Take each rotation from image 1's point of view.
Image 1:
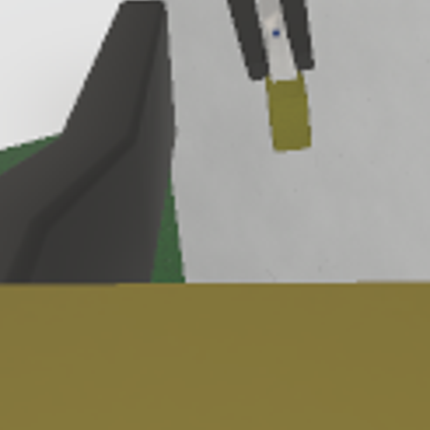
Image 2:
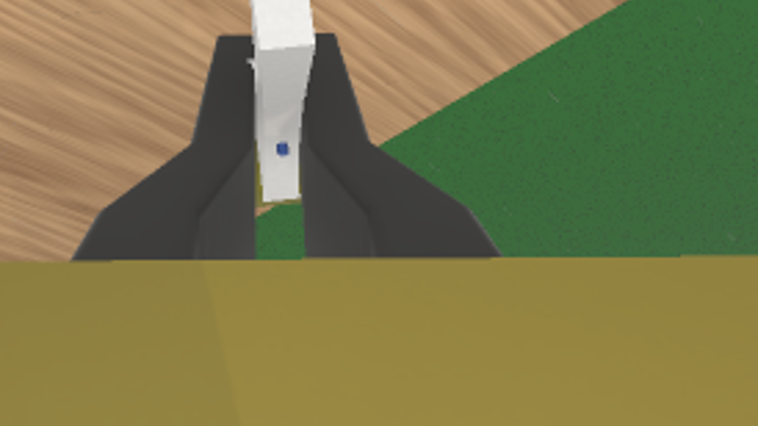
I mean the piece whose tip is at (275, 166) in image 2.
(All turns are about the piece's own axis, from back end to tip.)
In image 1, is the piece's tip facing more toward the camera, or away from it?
Toward
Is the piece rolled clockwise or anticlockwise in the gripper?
Clockwise
